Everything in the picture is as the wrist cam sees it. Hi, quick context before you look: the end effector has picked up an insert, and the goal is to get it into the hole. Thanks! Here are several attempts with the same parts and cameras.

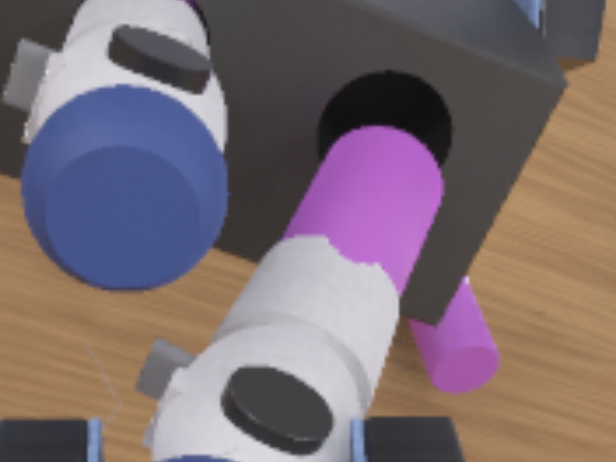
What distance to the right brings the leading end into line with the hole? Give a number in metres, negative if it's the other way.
+0.001
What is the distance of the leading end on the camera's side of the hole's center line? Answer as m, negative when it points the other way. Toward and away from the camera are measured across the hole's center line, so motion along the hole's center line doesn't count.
-0.002
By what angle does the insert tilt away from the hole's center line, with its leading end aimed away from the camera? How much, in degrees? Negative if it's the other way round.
-4
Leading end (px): x=383, y=178

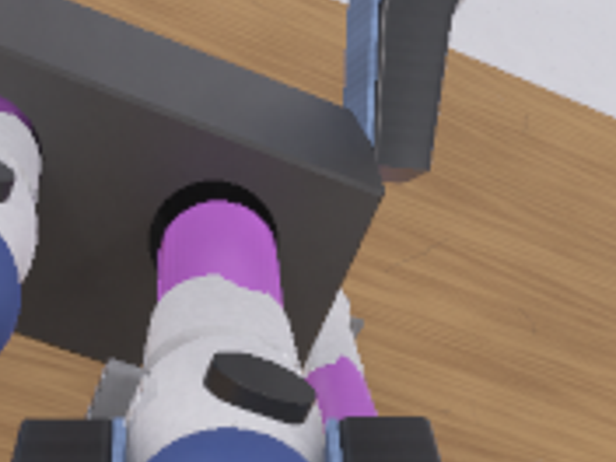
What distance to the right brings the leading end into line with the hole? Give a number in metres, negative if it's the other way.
0.000
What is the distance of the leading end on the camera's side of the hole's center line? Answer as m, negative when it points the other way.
0.000
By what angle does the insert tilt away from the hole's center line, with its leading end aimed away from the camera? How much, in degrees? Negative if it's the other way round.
0
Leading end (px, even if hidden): x=217, y=254

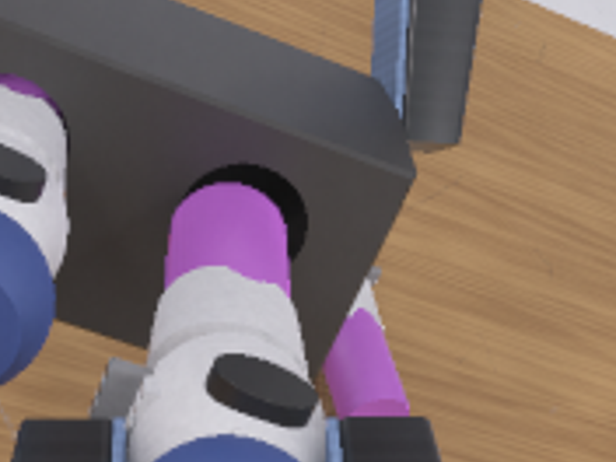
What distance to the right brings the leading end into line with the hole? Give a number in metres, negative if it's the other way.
+0.002
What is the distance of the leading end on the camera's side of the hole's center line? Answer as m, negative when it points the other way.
0.000
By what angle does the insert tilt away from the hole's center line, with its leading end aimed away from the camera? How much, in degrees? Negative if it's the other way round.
+1
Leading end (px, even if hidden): x=227, y=236

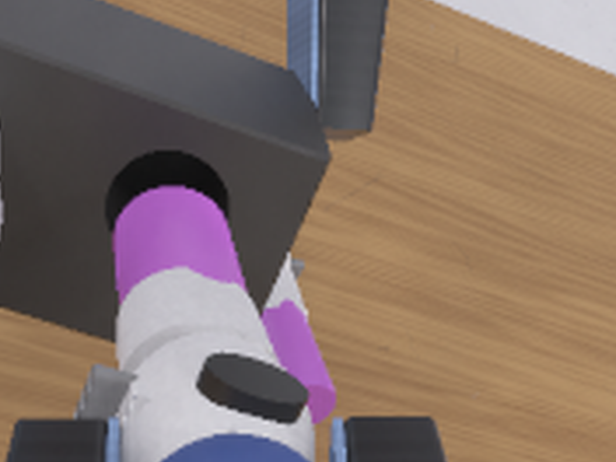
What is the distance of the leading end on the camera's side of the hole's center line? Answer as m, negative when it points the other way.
+0.002
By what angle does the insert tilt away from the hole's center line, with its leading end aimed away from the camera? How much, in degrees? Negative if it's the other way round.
+1
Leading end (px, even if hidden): x=170, y=239

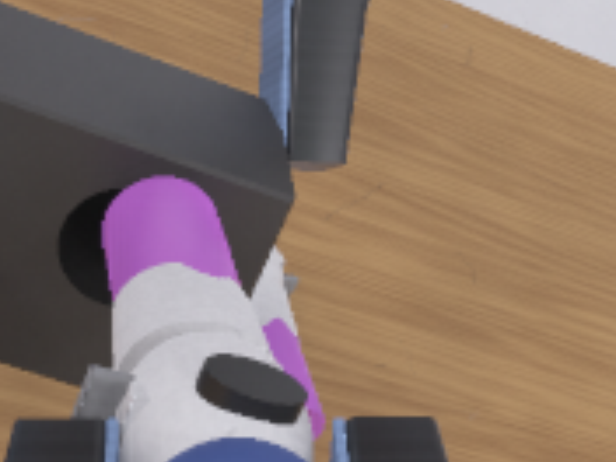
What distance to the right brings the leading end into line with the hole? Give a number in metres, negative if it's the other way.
-0.004
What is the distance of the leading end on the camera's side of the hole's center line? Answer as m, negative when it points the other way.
+0.004
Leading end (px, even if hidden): x=160, y=229

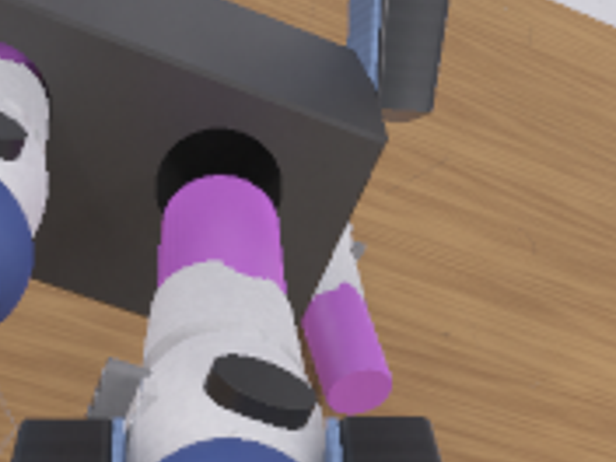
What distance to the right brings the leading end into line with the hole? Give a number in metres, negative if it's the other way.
0.000
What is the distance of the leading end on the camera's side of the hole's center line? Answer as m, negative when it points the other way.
0.000
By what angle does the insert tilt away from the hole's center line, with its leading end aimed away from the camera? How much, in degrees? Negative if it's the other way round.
0
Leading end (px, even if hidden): x=219, y=228

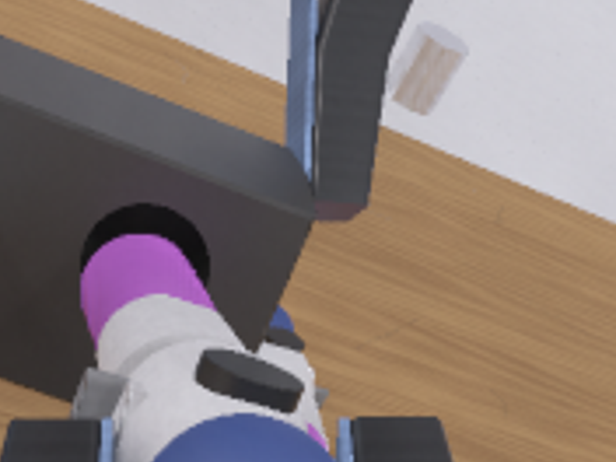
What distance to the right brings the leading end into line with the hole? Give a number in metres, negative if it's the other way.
+0.001
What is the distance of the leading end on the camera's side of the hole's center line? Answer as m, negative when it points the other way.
-0.001
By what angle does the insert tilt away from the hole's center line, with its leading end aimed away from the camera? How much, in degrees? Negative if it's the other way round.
+2
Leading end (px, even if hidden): x=137, y=288
